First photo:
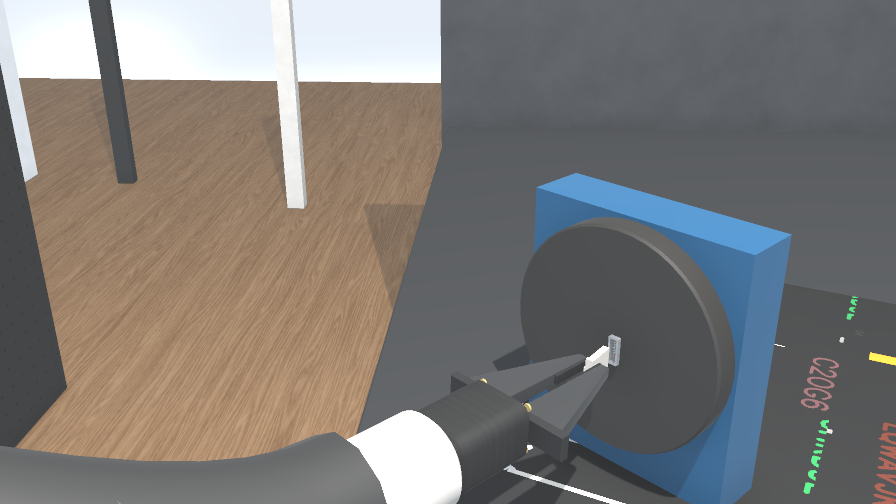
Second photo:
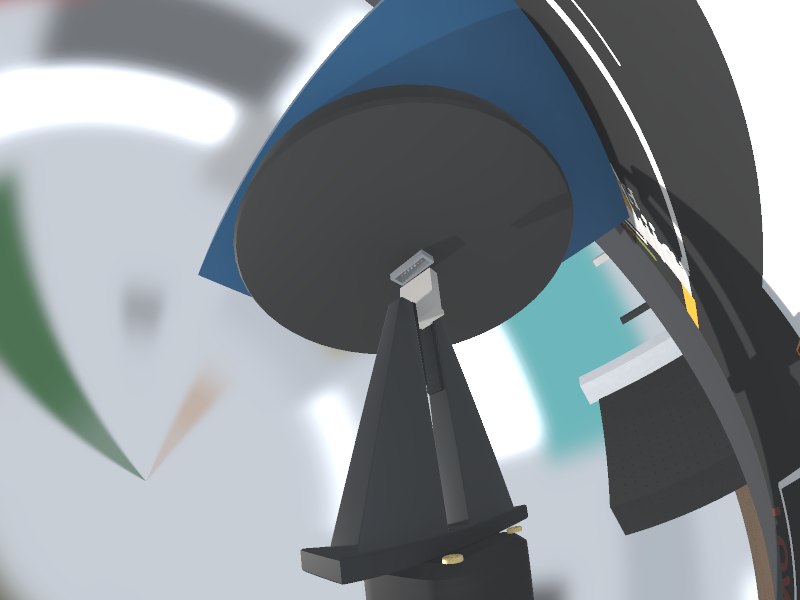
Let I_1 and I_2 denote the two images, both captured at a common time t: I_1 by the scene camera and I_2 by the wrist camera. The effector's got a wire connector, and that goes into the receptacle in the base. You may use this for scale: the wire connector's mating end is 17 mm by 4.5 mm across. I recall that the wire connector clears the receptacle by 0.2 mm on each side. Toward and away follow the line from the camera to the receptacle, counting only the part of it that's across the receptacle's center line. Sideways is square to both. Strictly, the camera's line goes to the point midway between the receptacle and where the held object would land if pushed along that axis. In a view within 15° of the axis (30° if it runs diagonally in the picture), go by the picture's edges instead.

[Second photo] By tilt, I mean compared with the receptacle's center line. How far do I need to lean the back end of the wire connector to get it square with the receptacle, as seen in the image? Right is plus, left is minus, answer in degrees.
5°
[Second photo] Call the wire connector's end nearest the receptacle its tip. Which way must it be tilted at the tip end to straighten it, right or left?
left
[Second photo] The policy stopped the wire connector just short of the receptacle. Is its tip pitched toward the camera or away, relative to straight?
Its tip is pitched away from the camera.
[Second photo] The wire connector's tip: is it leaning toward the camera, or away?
away
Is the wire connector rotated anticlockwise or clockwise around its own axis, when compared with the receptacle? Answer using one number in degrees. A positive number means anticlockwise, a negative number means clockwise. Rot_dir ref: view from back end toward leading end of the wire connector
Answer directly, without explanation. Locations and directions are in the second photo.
-2
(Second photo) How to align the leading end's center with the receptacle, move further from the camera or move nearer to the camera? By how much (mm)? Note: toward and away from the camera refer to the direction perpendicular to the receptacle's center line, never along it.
1.2 mm further
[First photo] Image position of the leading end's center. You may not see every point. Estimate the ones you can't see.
(605, 357)
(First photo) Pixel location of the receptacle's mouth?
(612, 351)
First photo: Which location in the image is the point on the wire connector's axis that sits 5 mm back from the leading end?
(601, 360)
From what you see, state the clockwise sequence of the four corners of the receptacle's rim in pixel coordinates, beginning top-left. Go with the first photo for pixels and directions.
(610, 338), (616, 340), (614, 364), (608, 361)
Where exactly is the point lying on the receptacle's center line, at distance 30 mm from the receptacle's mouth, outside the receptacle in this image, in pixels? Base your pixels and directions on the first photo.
(583, 367)
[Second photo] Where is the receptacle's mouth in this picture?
(412, 270)
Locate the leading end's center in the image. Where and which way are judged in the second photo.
(417, 280)
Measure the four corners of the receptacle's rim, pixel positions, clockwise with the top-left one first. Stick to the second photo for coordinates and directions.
(394, 279), (422, 257), (430, 262), (402, 283)
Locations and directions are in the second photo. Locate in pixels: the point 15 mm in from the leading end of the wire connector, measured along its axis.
(419, 307)
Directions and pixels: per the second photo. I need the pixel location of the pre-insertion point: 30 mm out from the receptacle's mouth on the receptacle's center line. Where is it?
(422, 329)
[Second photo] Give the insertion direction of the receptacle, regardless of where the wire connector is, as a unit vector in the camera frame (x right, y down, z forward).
[-0.11, -0.80, 0.59]
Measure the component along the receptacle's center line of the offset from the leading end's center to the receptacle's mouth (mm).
6.9
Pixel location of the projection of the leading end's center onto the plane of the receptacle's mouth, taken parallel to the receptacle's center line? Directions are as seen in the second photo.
(415, 268)
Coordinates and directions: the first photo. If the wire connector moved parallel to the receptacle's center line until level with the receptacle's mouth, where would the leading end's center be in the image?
(612, 354)
